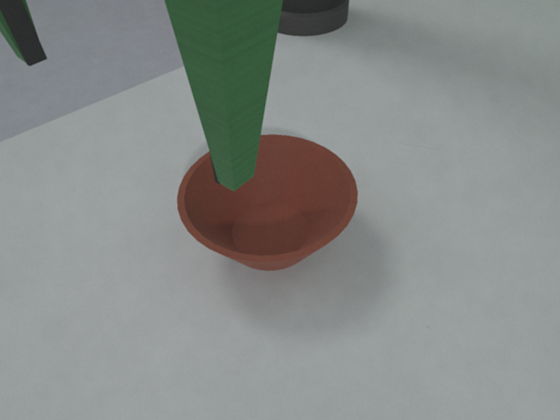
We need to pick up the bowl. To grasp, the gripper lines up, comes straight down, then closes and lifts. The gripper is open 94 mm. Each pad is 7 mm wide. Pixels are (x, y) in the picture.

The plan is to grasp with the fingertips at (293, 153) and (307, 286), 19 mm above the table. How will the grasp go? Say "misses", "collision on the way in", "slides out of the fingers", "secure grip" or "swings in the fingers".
secure grip
